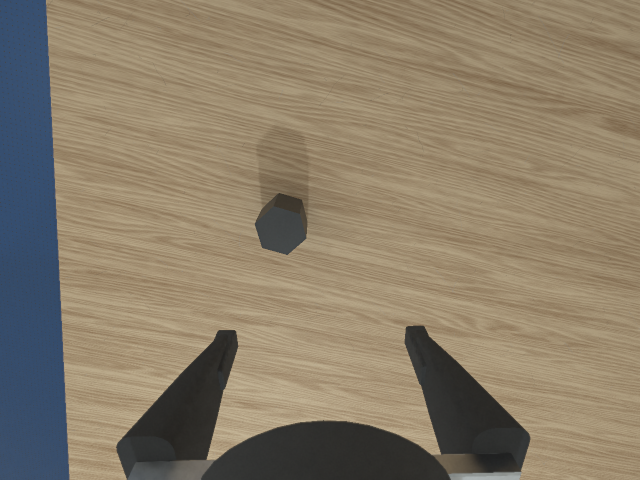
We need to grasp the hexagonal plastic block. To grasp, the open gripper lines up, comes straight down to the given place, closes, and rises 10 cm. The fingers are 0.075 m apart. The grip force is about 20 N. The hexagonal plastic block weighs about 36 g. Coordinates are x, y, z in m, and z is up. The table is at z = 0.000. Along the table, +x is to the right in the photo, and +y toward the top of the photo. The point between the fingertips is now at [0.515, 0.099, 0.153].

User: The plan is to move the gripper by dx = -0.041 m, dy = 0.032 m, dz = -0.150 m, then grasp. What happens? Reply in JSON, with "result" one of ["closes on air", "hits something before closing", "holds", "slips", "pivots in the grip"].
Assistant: {"result": "slips"}

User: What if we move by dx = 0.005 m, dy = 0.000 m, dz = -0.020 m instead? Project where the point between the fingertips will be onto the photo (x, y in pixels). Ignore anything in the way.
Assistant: [330, 310]

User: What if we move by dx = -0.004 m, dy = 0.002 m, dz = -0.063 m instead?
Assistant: [313, 268]
